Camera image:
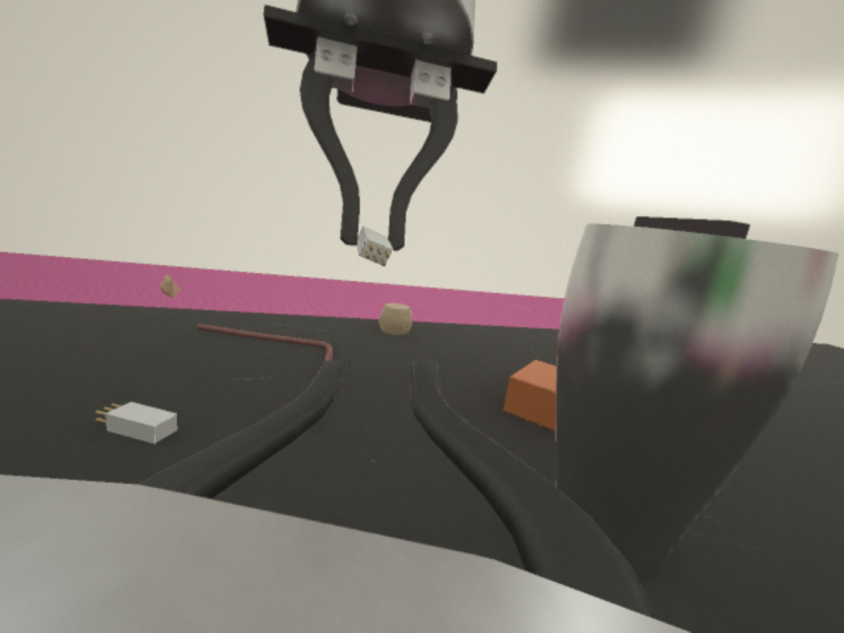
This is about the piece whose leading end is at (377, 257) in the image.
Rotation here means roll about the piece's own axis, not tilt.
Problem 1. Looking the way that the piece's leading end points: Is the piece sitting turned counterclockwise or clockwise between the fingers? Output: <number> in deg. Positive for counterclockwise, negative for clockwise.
18
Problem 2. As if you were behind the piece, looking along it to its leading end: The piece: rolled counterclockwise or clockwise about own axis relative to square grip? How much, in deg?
Counterclockwise, 18°
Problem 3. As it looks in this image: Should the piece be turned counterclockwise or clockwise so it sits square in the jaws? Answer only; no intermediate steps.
Counterclockwise
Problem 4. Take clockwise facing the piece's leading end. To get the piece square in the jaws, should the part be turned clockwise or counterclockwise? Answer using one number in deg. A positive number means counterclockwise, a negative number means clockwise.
18
